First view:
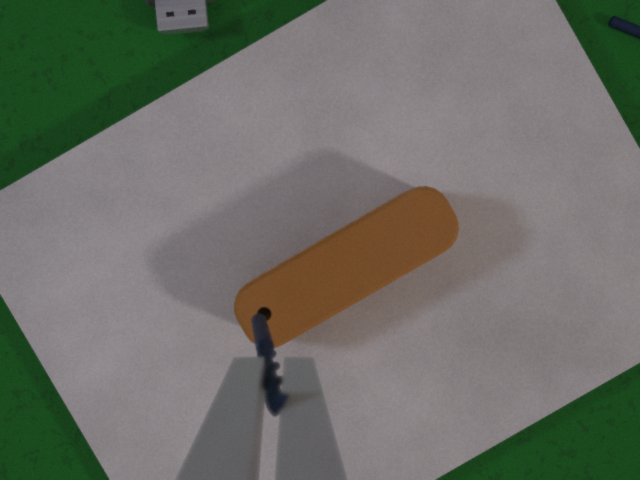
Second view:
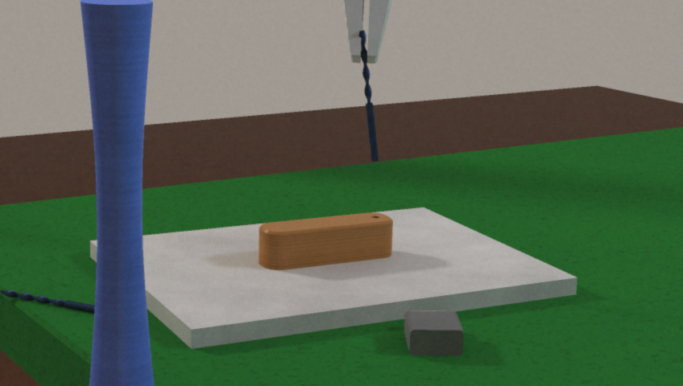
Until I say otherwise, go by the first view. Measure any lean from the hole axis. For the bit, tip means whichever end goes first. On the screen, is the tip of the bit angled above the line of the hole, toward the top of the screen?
Yes
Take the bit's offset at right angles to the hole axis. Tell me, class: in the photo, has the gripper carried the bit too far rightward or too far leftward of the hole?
It has carried it too far rightward.
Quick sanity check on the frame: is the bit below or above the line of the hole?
Above
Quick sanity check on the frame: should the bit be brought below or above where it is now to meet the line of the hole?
Below
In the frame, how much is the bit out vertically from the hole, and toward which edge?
2.3 mm, toward the top edge
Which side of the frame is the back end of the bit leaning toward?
Right
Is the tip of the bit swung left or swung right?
It's swung left.
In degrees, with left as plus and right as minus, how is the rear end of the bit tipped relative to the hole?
-8°
